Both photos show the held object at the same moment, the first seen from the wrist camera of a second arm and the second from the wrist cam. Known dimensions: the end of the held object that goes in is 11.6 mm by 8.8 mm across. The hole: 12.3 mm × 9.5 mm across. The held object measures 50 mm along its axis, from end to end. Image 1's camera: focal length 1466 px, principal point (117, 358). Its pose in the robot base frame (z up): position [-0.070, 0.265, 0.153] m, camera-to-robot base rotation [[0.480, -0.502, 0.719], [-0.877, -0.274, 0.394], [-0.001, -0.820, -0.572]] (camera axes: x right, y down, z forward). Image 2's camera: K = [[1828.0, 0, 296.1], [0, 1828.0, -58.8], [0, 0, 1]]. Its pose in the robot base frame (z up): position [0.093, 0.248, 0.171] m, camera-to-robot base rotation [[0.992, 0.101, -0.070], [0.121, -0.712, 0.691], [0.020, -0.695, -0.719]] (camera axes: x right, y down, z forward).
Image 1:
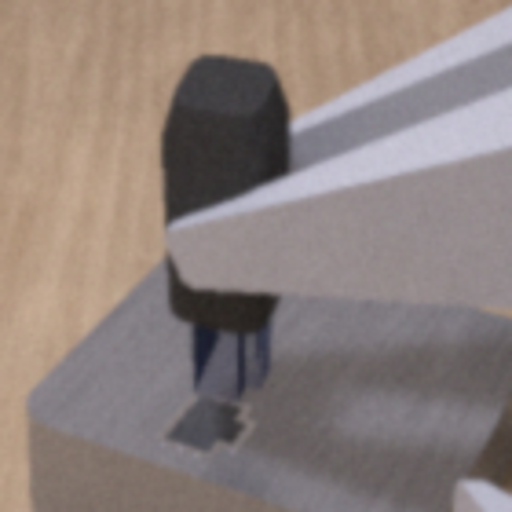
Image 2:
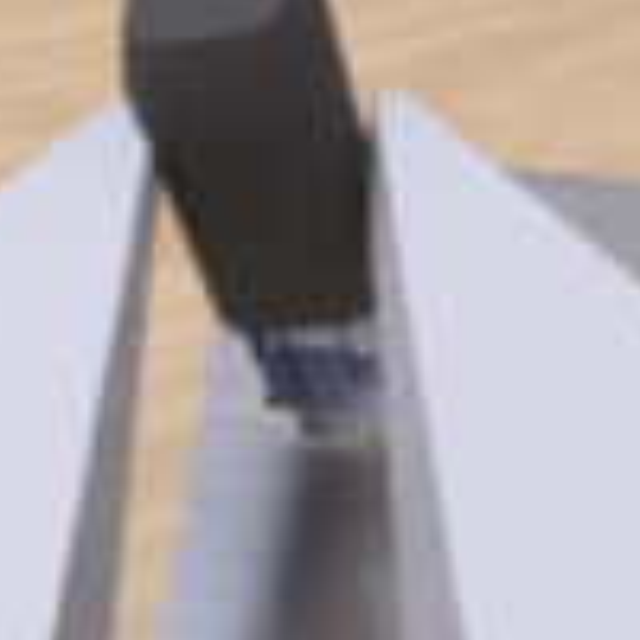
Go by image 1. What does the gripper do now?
Tilt the held object's back end 3° right and 12° to the far side, pivoting on its leading end. Twist it 7° clockwise, as seen from its back end. Move the held object 3 mm left and 1 mm to the far side. Then push it straight in.
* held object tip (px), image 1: (229, 371)
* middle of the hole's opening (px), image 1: (204, 423)
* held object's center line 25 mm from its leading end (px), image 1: (227, 241)
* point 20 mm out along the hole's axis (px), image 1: (209, 310)
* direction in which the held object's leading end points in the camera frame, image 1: [0.06, 0.69, 0.72]
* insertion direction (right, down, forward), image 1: [0.00, 0.82, 0.57]
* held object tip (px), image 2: (333, 353)
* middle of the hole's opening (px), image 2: (332, 381)
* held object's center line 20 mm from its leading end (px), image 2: (289, 225)
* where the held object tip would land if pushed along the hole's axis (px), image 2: (329, 415)
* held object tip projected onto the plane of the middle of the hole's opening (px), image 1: (226, 429)
